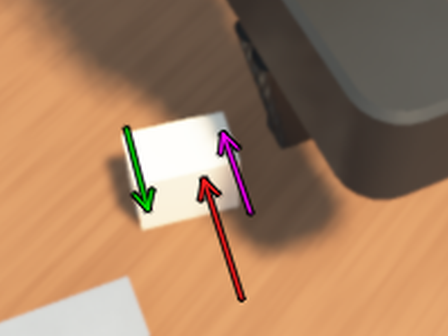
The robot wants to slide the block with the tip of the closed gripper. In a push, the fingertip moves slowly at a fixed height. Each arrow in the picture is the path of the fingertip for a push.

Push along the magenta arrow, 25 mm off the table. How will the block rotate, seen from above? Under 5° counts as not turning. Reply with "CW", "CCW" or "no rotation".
CCW

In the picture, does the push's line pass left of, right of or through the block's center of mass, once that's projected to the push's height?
Right of it

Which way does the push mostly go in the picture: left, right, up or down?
up

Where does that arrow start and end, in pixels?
From (250, 212) to (223, 133)
